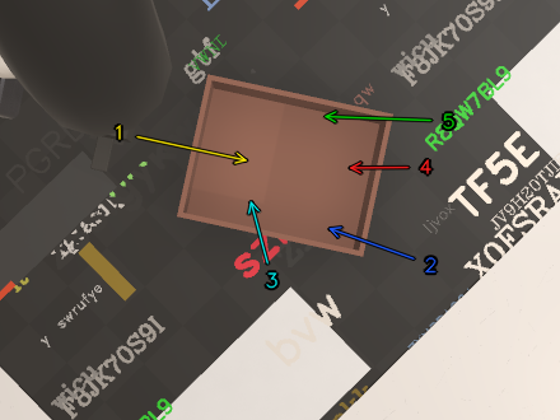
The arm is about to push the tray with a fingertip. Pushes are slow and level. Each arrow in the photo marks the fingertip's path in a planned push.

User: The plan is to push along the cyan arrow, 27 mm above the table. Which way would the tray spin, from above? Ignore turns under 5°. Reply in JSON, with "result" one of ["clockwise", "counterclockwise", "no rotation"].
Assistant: {"result": "clockwise"}
